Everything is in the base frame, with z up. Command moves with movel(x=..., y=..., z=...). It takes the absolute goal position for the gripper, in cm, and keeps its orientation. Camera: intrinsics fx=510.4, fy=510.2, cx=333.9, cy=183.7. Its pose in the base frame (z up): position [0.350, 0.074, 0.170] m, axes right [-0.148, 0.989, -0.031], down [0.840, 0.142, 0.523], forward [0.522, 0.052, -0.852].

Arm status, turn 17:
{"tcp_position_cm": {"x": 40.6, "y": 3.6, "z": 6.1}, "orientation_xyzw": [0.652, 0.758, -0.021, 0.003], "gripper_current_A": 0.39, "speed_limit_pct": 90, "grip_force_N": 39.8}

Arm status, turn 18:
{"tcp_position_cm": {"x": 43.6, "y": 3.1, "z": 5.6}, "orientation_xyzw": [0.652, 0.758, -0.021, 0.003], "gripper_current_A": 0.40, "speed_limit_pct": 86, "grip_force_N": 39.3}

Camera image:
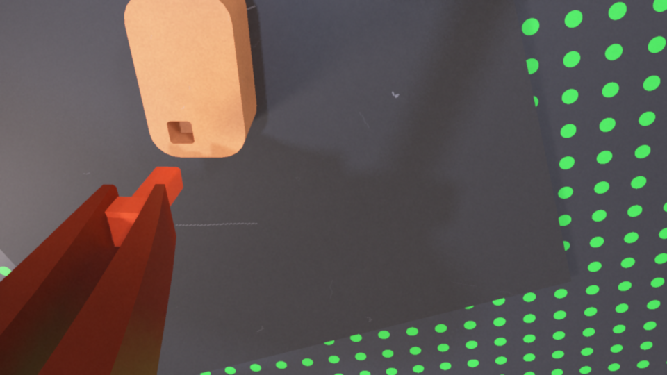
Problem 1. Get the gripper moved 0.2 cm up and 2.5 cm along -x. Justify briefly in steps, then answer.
Now at {"x": 43.6, "y": 3.1, "z": 5.6}
Move by {"x": -2.5, "y": 0.0, "z": 0.2}
x: 43.6 - 2.5 = 41.1
y: 3.1 + 0.0 = 3.1
z: 5.6 + 0.2 = 5.8
Final answer: movel(x=41.1, y=3.1, z=5.8)
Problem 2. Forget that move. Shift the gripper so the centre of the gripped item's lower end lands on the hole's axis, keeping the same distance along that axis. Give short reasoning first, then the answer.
Now at {"x": 43.6, "y": 3.1, "z": 5.6}
Move by {"x": -0.8, "y": -0.1, "z": 0.0}
x: 43.6 - 0.8 = 42.8
y: 3.1 - 0.1 = 3.0
z: 5.6 + 0.0 = 5.6
Final answer: movel(x=42.8, y=3.0, z=5.6)
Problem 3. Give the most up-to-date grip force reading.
39.3 N
